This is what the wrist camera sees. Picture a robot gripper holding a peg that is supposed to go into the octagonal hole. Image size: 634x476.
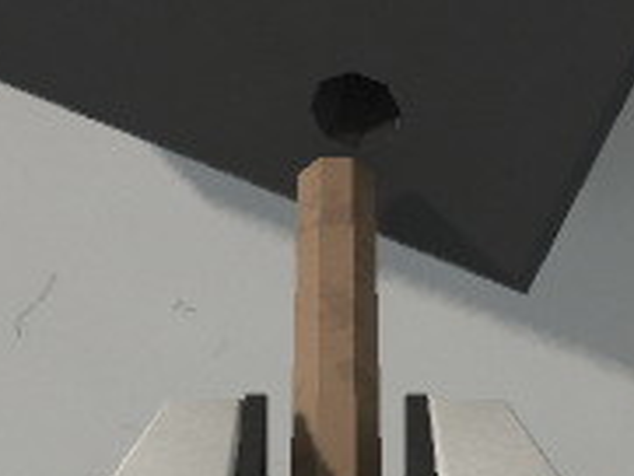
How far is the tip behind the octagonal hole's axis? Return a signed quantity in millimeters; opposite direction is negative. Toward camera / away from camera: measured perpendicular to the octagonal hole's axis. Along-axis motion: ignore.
5.7

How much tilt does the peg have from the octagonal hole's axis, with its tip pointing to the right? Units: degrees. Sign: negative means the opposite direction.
-13

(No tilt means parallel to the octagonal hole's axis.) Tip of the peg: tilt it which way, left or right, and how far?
13° to the right

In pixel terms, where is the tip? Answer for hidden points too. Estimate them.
[336, 184]

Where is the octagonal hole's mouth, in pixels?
[355, 111]

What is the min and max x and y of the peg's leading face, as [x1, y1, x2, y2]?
[298, 154, 374, 214]

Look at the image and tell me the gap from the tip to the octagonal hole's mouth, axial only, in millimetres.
3.4

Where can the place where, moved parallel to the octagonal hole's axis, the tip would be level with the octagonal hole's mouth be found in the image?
[344, 163]
